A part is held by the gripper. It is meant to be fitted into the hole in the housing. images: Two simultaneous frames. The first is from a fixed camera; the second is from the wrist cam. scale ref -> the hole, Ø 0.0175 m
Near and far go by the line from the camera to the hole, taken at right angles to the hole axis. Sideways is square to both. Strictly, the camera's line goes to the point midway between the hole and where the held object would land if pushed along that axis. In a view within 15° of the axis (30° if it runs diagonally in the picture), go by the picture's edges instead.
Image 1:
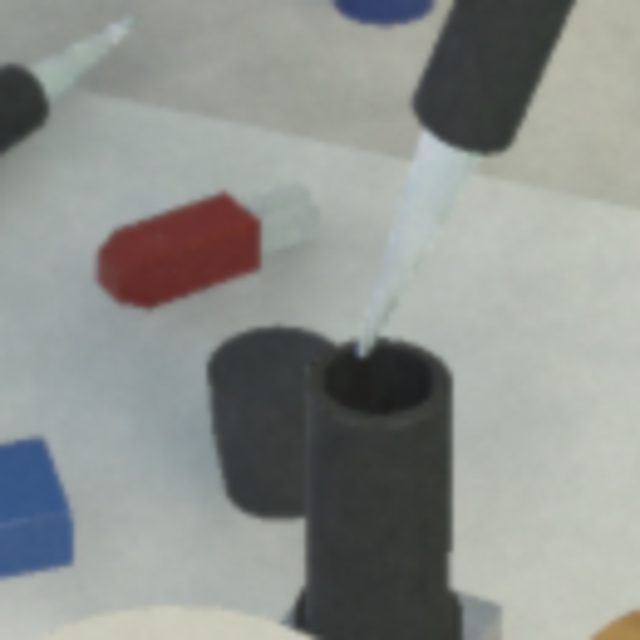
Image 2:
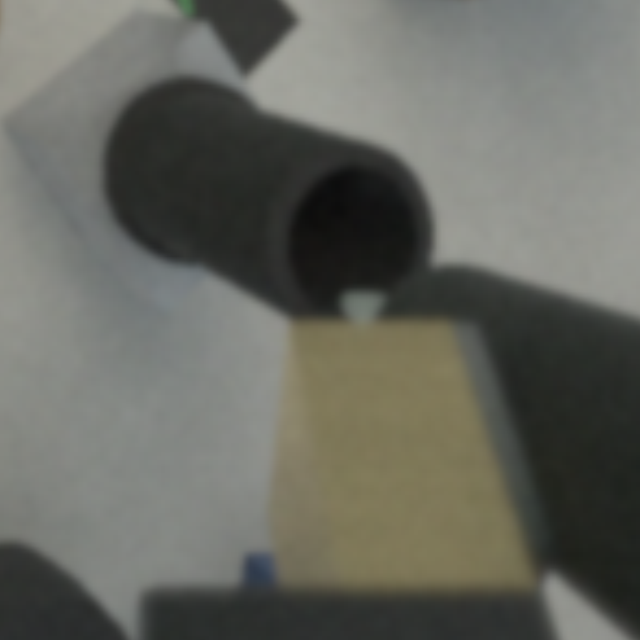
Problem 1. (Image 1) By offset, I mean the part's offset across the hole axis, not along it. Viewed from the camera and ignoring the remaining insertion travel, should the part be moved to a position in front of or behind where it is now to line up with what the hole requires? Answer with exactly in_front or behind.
in_front
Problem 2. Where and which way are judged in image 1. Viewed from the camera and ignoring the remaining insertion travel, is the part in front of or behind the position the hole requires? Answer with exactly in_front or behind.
behind
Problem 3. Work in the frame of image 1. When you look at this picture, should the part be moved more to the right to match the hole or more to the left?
right
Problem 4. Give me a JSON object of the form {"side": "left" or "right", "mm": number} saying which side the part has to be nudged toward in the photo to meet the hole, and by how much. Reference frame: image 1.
{"side": "right", "mm": 2.6}
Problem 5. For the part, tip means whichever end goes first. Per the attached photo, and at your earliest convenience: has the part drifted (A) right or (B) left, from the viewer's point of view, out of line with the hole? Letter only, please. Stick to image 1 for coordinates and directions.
B
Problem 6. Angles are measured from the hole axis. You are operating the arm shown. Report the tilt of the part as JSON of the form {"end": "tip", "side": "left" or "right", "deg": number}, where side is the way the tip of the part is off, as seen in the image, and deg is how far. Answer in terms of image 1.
{"end": "tip", "side": "left", "deg": 20}
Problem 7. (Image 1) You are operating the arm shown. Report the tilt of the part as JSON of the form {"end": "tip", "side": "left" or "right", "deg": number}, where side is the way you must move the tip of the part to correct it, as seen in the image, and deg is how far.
{"end": "tip", "side": "right", "deg": 20}
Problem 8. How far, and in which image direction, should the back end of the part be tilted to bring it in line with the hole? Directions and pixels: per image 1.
20° to the left
